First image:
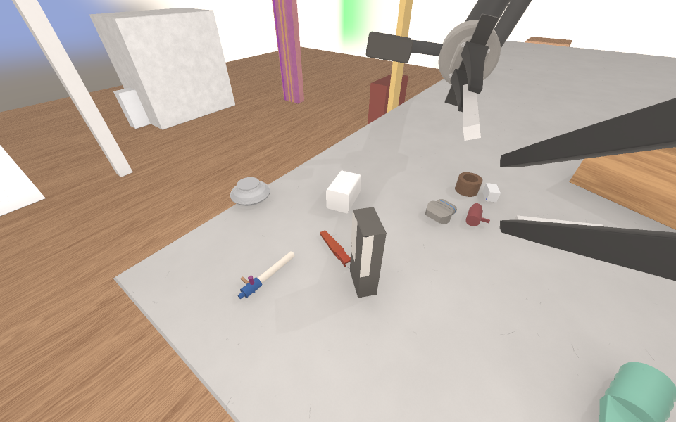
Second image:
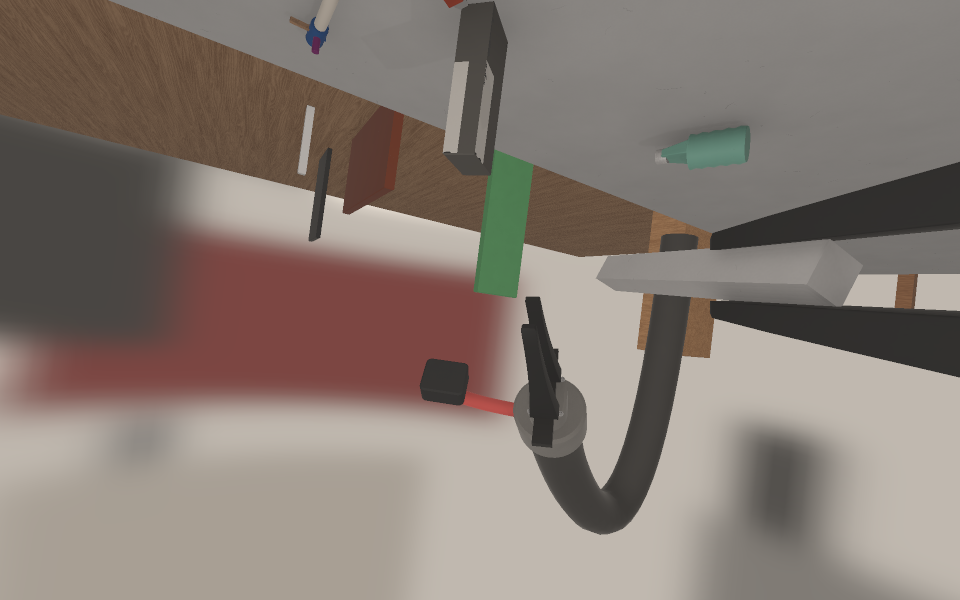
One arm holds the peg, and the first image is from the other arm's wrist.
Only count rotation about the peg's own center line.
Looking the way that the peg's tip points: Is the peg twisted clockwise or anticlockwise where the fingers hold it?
clockwise
